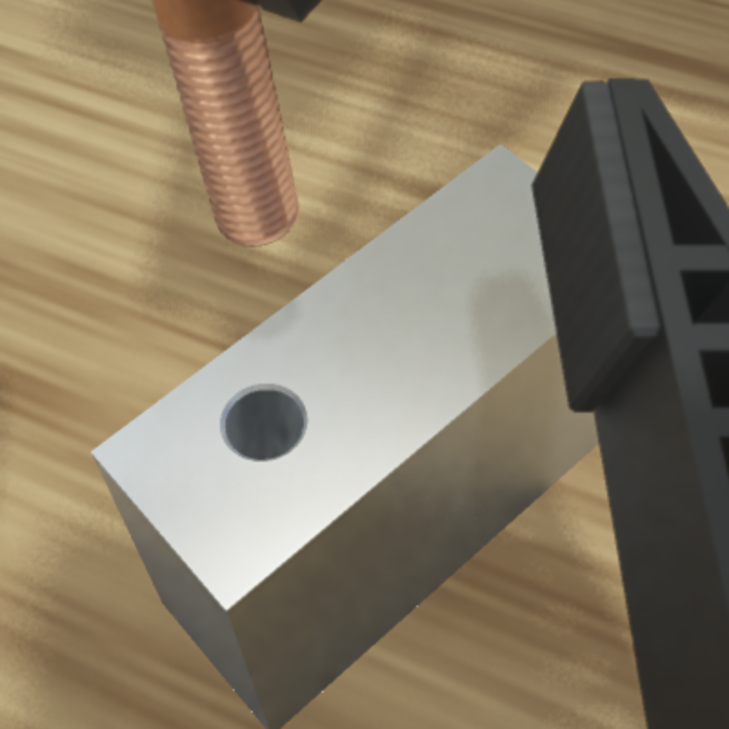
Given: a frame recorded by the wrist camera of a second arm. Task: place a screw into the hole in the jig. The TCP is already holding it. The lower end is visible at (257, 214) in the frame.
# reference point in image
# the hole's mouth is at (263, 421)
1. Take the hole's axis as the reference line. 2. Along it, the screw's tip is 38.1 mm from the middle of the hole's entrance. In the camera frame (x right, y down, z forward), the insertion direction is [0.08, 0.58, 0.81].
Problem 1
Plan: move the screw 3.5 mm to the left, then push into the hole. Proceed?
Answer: No. Tilt the screw's back end 2° to the right, pivoting on its lower end. Then make that move, and slide it straight in.
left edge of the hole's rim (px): (224, 429)
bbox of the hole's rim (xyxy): [224, 387, 303, 457]
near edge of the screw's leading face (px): (264, 246)
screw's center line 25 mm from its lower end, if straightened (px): (221, 12)
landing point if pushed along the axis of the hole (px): (293, 415)
